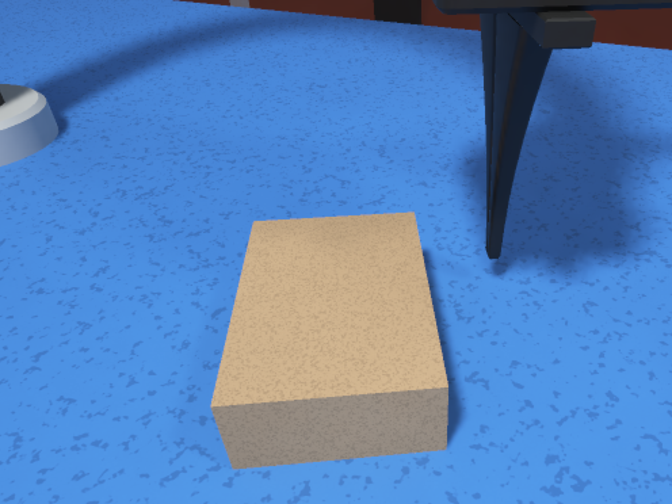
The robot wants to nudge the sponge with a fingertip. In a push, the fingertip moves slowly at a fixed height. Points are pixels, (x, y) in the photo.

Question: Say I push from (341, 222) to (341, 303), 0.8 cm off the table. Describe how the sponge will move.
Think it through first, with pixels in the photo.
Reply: In the photo, it goes mostly down.
The center of mass is at (337, 320). Projected to the push's height, it's at (339, 331).
The push's line passes through the center of mass.
Pushing down, through the center of mass, slides it with almost no turn.
Answer: It slides along with almost no turn.
